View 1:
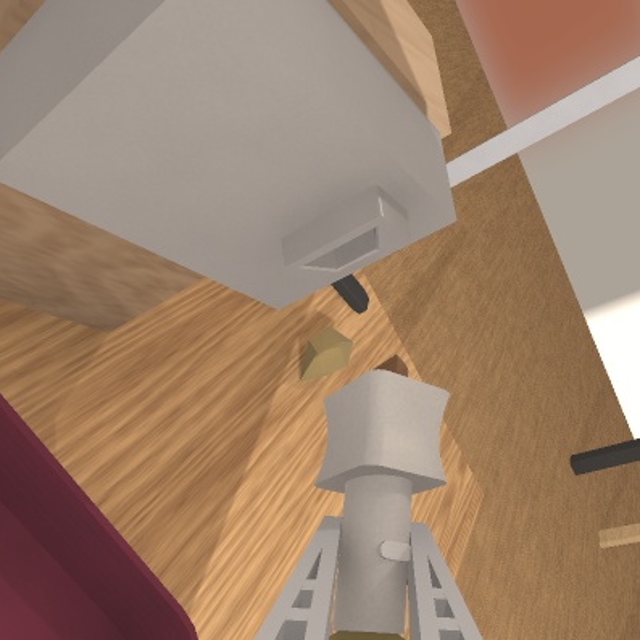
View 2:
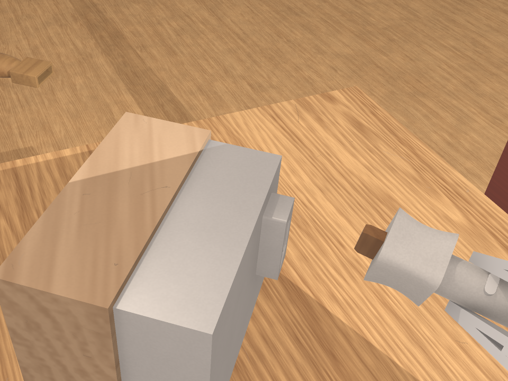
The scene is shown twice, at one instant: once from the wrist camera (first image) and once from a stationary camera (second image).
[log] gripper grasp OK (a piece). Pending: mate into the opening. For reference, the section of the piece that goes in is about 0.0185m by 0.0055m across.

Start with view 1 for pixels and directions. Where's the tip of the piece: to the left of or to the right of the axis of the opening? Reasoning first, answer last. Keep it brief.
Tip at (386, 368), opening at (347, 254)
Gap along the axis ≈ 24.7 mm
Pushed straight in, it lands at (373, 278)
Its miss has a component of 22.0 px to the right
Scale that way ≈ 4.09 px/mm
Offset = 22.0 / 4.09 = 5.4 mm
Final answer: Right

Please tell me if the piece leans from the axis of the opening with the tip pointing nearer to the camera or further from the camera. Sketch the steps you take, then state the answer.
If it were straight, the piece would be seen about 68° from end-on
It's seen about 65° from end-on
Its back end leans 68 - 65 = 3° nearer to the camera, so its tip points further from the camera
Final answer: Further

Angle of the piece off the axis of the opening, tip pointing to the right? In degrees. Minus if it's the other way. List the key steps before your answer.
Tip at (386, 368)
50 mm back along its center line: (371, 578)
If it were straight, that would be at (417, 577)
The difference has a component of 45.4 px to the left
At about 4.58 px/mm, that's 45.4 / 4.58 = 9.9 mm
Its back end leans asin(9.9 / 50) = 11° that way, so its tip points to the right
Final answer: 11

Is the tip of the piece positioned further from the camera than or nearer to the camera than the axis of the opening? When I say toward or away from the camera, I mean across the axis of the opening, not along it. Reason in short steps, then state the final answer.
View 1: tip at (386, 368), opening at (347, 254)
View 2: tip at (360, 235), opening at (285, 239)
Let g be the gap along the axis, d the offset away from view 1's camera, and s the offset to the right in view 1
s ≈ 5.4 mm
In view 1 it looks 27.3 mm out along the axis: 0.84 g + 0.54 d - 0.01 s = 27.3
In view 2 it looks 25.5 mm out along the axis: 1.0 g + 0.07 d - 0.02 s = 25.5
Solving: g = 24.8 mm, d = 12.1 mm
Final answer: Further

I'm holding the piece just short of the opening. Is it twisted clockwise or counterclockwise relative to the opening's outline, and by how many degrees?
Counterclockwise, 23 degrees.

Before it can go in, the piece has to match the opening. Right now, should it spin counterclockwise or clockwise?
clockwise

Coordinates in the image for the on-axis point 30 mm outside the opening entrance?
(363, 373)

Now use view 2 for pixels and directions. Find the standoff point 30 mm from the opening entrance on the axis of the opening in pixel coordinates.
(372, 260)

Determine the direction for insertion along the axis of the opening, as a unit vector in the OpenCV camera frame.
[-0.96, -0.22, 0.15]

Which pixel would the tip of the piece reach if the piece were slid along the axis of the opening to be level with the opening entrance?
(293, 219)

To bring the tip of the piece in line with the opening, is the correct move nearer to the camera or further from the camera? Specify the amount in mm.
10.9 mm nearer

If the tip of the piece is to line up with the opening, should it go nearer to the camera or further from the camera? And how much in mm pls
10.9 mm nearer
